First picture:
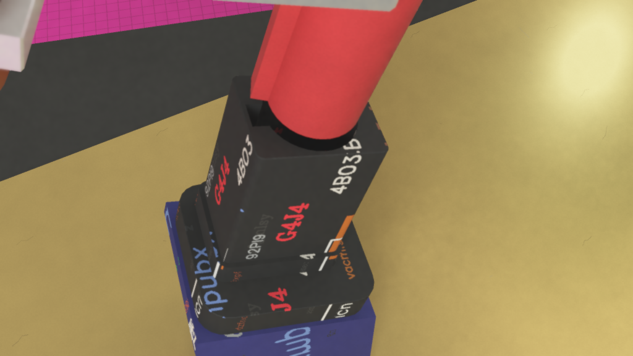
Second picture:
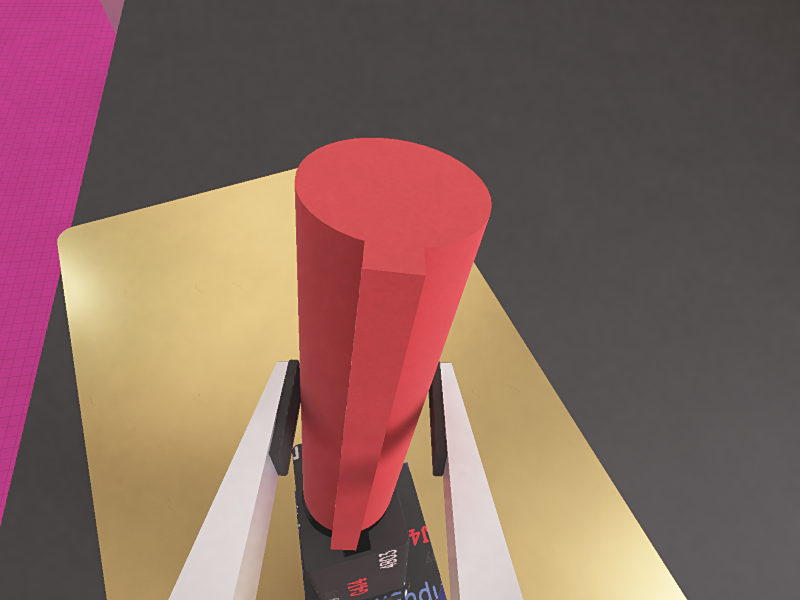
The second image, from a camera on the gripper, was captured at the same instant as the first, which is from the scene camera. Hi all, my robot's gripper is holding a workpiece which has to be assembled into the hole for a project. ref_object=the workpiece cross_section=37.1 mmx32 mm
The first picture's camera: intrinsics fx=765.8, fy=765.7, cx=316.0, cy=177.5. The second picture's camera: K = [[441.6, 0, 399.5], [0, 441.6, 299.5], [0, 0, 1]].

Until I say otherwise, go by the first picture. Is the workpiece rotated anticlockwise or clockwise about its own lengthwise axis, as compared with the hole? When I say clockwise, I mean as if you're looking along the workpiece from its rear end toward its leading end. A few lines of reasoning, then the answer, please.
Across its leading end, its midline runs from (258, 89) to (368, 107)
Matched to the hole, that would run from (260, 101) to (365, 95)
So it's rolled about 15° clockwise
So: Clockwise
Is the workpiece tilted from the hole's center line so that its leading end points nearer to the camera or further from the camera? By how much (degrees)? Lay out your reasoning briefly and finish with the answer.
Leading end at (314, 98)
30 mm back along its center line: (340, 37)
If it were straight, that would be at (340, 28)
The difference has a component of 7.9 px nearer to the camera
At about 2.08 px/mm, that's 7.9 / 2.08 = 3.8 mm
Its rear end leans asin(3.8 / 30) = 7° that way, so its leading end points further from the camera
So: Further, 7°
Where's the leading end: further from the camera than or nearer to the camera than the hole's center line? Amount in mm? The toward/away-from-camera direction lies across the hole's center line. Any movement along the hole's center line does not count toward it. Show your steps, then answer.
The first picture: leading end at (314, 98), hole at (310, 113)
The second picture: leading end at (348, 484), hole at (346, 490)
Let g be the gap along the axis, d the offset away from the first picture's camera, and s the offset to the right in the first picture
s ≈ -0.6 mm
In the first picture it looks 5.0 mm out along the axis: 0.72 g + 0.69 d = 5.0
In the second picture it looks 1.0 mm across the axis (right is positive): -0.85 d + 0.53 s = 1.0
Solving: g = 8.4 mm, d = -1.6 mm
So: Nearer, 1.6 mm
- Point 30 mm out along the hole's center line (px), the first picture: (336, 47)
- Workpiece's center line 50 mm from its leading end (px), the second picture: (359, 414)
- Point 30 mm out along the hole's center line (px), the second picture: (340, 454)
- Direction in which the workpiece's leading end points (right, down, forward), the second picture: [-0.14, 0.69, 0.71]
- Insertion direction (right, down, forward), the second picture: [-0.01, 0.70, 0.71]
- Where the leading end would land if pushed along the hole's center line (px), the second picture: (350, 493)
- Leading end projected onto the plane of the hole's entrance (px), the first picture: (307, 115)
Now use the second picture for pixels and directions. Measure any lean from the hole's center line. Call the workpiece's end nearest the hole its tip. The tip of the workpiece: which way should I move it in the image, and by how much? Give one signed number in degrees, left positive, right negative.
-7°
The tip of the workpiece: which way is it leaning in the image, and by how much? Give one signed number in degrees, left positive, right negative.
7°
